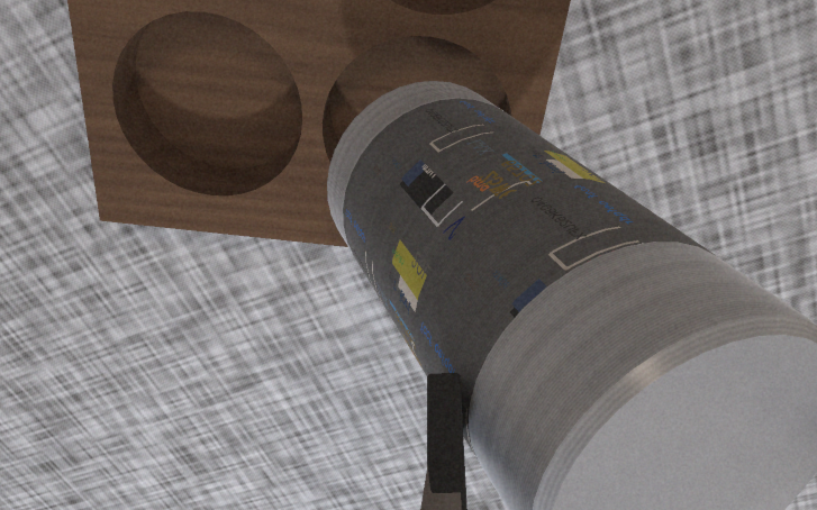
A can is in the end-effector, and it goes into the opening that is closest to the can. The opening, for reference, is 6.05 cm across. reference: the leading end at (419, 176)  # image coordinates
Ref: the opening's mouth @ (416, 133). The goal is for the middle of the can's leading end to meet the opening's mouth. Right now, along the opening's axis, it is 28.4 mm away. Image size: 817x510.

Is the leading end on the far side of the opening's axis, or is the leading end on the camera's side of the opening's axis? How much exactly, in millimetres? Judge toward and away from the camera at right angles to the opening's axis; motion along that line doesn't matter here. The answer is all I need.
Far side, 2 mm
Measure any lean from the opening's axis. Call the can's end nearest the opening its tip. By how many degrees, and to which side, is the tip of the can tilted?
21.2° to the left
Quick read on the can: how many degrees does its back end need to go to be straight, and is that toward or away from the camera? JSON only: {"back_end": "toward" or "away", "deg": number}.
{"back_end": "away", "deg": 2.6}
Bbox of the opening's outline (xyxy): [322, 36, 512, 216]
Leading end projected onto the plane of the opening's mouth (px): (420, 138)
